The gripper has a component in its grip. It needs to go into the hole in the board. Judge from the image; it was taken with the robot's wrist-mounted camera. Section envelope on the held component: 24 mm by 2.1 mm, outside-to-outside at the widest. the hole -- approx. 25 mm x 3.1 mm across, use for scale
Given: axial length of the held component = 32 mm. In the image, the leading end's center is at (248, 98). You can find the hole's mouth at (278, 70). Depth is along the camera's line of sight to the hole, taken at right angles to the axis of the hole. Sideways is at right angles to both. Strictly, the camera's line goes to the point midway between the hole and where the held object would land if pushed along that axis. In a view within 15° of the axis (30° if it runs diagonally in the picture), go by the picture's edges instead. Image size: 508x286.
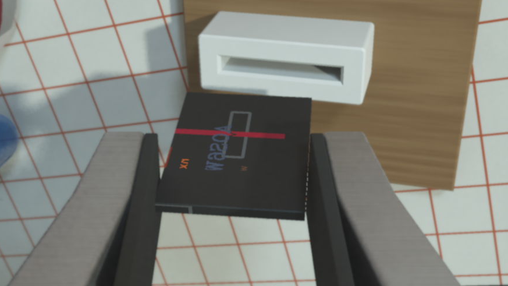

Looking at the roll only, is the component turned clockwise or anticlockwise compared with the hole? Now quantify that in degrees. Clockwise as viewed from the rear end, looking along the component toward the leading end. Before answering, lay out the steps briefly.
Across its leading end, its midline runs from (187, 95) to (311, 101)
Matched to the hole, that would run from (187, 97) to (311, 99)
So it's rolled about 2° clockwise
Final answer: 2° clockwise
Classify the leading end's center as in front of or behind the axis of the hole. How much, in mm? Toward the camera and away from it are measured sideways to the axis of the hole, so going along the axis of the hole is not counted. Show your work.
Leading end at (248, 98), hole at (278, 70)
Gap along the axis ≈ 12.1 mm
Pushed straight in, it lands at (264, 72)
Its miss has a component of 9.0 px away from the viewer
Scale that way ≈ 4.34 px/mm
Offset = 9.0 / 4.34 = 2.1 mm
Final answer: 2.1 mm behind
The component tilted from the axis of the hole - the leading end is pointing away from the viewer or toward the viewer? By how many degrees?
2° toward
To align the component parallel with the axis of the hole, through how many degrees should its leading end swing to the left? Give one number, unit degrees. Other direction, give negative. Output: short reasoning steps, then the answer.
Leading end at (248, 98)
30 mm back along its center line: (230, 203)
If it were straight, that would be at (199, 183)
The difference has a component of 36.6 px to the right
At about 6.28 px/mm, that's 36.6 / 6.28 = 5.8 mm
Its rear end leans asin(5.8 / 30) = 11° that way, so its leading end points to the left
Final answer: -11
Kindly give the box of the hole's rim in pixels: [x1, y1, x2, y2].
[219, 57, 340, 83]
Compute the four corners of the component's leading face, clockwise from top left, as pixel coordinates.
(186, 91), (312, 96), (311, 106), (187, 100)
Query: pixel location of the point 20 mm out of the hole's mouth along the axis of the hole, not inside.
(253, 116)
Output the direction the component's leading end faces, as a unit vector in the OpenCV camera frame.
[0.12, -0.62, 0.78]
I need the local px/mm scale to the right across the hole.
4.9
